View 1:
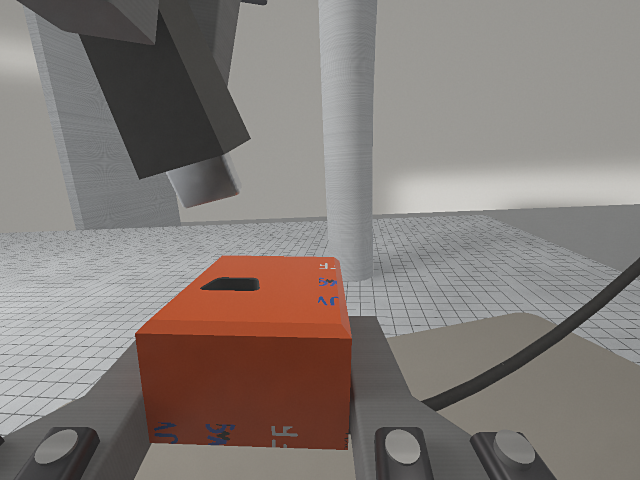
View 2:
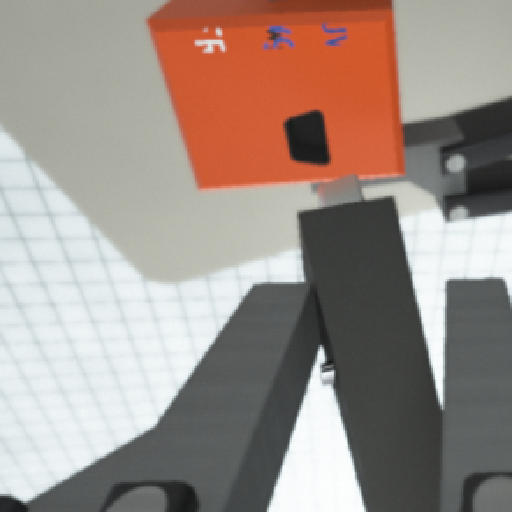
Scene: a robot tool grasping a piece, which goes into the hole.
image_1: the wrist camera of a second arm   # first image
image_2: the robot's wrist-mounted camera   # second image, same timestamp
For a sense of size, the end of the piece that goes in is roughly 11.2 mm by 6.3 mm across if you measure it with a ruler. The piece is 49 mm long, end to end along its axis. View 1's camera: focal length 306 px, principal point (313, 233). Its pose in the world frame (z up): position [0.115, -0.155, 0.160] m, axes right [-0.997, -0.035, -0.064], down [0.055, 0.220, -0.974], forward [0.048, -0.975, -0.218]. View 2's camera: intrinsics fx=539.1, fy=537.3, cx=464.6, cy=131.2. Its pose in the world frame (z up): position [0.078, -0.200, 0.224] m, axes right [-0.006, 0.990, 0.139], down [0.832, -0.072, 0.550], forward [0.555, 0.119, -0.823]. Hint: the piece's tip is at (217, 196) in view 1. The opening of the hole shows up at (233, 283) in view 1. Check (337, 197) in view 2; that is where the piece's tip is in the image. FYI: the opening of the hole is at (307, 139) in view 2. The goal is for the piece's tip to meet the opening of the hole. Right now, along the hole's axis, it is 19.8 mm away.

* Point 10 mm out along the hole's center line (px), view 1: (231, 239)
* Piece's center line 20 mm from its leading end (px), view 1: (165, 79)
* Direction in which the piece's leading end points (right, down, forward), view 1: [0.28, 0.87, 0.40]
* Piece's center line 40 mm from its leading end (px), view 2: (402, 464)
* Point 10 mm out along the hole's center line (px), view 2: (300, 168)
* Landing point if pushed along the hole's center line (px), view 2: (345, 136)
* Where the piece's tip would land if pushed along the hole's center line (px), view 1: (223, 297)
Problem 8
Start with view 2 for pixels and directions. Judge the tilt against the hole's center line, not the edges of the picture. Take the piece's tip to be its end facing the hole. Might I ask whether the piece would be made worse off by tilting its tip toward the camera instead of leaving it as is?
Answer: Yes
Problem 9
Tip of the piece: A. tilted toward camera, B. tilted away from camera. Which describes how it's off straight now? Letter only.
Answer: A
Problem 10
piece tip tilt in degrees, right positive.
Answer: -16.4
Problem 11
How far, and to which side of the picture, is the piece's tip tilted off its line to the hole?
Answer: 16.4° to the left
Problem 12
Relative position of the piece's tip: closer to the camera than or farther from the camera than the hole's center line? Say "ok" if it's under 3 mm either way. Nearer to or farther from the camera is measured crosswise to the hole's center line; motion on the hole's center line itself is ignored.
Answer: ok
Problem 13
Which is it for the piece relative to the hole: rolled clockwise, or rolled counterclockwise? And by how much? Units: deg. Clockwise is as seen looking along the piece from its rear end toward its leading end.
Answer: Clockwise, 5.9°
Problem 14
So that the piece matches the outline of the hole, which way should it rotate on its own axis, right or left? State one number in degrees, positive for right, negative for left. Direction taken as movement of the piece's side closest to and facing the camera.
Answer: -5.9
